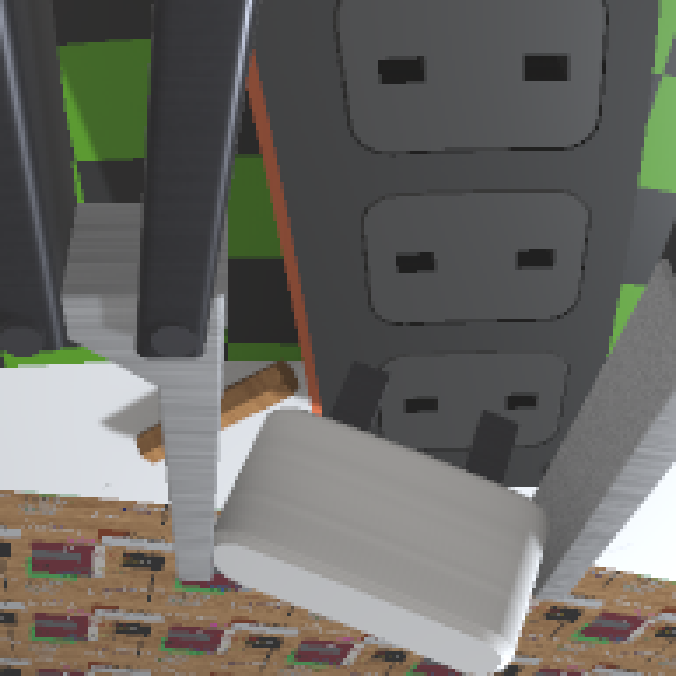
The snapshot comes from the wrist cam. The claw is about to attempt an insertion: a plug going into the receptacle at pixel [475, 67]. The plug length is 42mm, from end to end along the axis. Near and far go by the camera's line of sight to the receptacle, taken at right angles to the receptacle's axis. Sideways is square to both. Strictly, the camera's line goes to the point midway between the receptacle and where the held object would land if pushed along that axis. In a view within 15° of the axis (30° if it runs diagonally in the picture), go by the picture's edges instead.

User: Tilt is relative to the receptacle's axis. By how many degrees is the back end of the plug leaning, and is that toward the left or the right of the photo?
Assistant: 20°, toward the left.

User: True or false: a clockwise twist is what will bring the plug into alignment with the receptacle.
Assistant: False

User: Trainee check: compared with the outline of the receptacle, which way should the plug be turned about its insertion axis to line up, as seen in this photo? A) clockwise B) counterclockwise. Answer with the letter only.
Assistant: B

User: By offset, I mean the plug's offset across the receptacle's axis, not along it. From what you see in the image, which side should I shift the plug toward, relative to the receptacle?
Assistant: The right

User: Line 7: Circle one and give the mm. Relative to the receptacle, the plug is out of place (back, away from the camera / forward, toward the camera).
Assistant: Back, away from the camera, 40.2 mm

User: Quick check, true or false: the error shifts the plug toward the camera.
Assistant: False

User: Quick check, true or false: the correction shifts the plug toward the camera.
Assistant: True
